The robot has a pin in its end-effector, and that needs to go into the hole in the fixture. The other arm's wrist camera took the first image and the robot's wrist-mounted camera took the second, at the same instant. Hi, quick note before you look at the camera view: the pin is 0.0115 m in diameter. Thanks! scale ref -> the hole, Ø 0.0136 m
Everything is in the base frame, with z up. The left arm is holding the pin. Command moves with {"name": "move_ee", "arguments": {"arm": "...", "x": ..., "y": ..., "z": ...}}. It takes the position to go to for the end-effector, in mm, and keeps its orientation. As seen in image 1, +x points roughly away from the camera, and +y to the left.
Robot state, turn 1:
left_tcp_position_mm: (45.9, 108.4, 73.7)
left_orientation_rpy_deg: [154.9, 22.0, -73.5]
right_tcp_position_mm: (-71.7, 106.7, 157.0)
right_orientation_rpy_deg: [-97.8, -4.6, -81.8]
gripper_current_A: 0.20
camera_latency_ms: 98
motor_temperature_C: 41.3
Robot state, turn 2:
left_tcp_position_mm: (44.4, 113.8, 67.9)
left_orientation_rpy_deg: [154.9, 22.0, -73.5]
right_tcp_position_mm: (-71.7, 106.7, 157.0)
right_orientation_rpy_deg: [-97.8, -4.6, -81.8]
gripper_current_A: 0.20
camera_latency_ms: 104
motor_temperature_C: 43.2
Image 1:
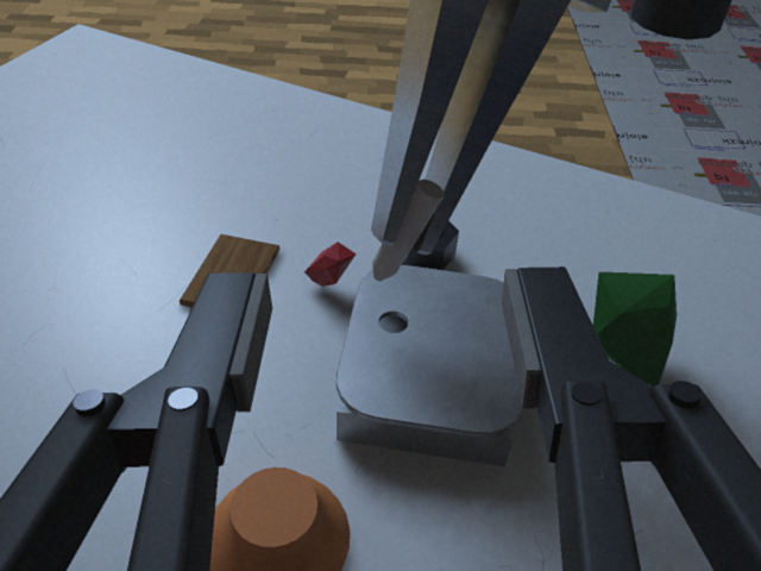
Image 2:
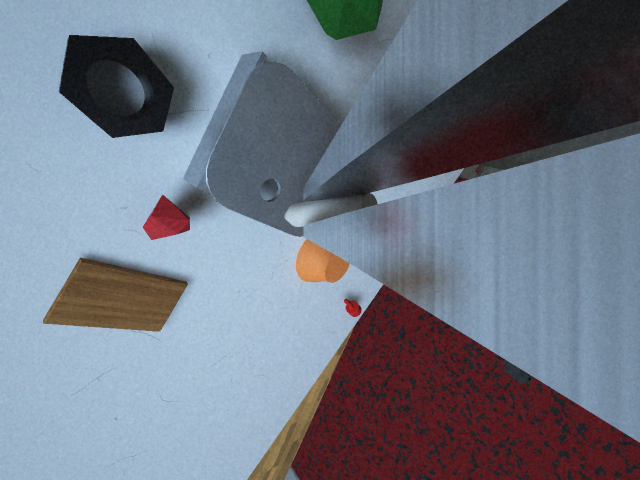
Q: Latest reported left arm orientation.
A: [154.9, 22.0, -73.5]

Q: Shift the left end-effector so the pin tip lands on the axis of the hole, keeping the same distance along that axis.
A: {"name": "move_ee", "arguments": {"arm": "left", "x": 43.1, "y": 105.4, "z": 67.9}}
